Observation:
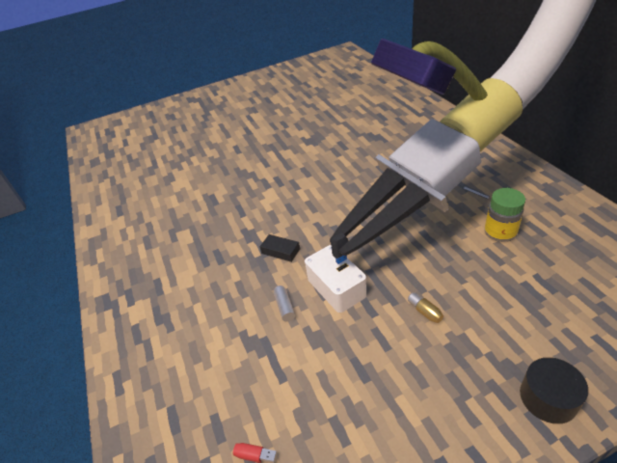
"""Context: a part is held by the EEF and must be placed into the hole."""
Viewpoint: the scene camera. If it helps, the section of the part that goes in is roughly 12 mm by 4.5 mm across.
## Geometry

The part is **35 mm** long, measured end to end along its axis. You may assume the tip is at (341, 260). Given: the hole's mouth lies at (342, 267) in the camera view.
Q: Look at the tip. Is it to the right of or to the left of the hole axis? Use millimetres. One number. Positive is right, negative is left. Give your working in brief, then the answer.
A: Tip at (341, 260), hole at (342, 267)
Gap along the axis ≈ 8.5 mm
Pushed straight in, it lands at (341, 266)
Its miss has a component of 0.5 px left
Scale that way ≈ 0.95 px/mm
Offset = 0.5 / 0.95 = 0.5 mm
Answer: -0.5

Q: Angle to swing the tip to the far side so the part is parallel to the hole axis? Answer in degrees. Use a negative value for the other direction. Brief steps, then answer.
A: If it were straight, the part would be seen about 43° from end-on
It's seen about 43° from end-on
Its top leans 43 - 43 = 0°
Answer: 0

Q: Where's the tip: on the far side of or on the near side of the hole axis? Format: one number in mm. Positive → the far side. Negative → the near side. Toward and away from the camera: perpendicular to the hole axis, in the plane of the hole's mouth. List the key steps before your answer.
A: Tip at (341, 260), hole at (342, 267)
Gap along the axis ≈ 8.5 mm
Pushed straight in, it lands at (341, 266)
Its miss has a component of 1.1 px to the far side
Scale that way ≈ 0.7 px/mm
Offset = 1.1 / 0.7 = 1.6 mm
Answer: 1.6
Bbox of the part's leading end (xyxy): [335, 257, 347, 264]
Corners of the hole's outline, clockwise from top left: (336, 268), (345, 263), (348, 266), (339, 271)
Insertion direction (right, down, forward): [0.12, 0.72, 0.68]
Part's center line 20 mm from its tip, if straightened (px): (340, 247)
